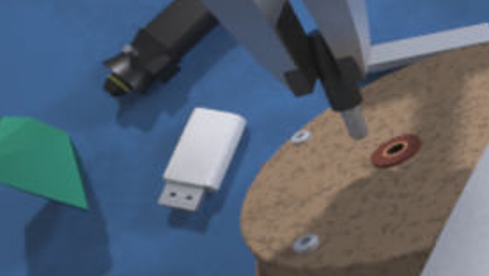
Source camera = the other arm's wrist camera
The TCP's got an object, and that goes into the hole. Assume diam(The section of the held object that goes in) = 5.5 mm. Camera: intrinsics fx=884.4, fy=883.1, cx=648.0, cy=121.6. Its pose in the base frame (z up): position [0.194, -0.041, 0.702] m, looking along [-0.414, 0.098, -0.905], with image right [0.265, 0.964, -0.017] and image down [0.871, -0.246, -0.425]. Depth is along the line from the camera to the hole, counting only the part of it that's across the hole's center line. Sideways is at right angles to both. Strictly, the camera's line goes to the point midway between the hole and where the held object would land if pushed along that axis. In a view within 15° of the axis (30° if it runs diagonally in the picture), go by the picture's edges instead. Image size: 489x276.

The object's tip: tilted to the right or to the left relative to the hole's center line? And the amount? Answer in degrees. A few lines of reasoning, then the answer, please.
Tip at (360, 136)
30 mm back along its center line: (322, 44)
If it were straight, that would be at (313, 48)
The difference has a component of 10.6 px to the right
At about 3.78 px/mm, that's 10.6 / 3.78 = 2.8 mm
Its tail end leans asin(2.8 / 30) = 5° that way, so its tip points to the left
So: Left, 5°
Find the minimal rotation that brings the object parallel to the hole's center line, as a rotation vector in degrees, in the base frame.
[4, 2, 3]
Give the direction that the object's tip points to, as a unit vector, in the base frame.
[0.60, 0.02, -0.80]
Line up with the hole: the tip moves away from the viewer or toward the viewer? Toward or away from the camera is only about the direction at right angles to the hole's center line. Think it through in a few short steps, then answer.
Tip at (360, 136), hole at (395, 149)
Gap along the axis ≈ 10.6 mm
Pushed straight in, it lands at (376, 165)
Its miss has a component of 6.0 px toward the viewer
Scale that way ≈ 1.46 px/mm
Offset = 6.0 / 1.46 = 4.1 mm
So: Away
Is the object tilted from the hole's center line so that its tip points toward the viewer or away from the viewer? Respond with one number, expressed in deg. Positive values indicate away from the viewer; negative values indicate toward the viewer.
0
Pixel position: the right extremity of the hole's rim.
(404, 144)
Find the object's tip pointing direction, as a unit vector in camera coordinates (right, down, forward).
[0.19, 0.86, 0.48]
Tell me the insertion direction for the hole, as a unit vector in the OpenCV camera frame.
[0.27, 0.82, 0.51]
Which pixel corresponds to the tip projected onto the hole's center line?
(380, 120)
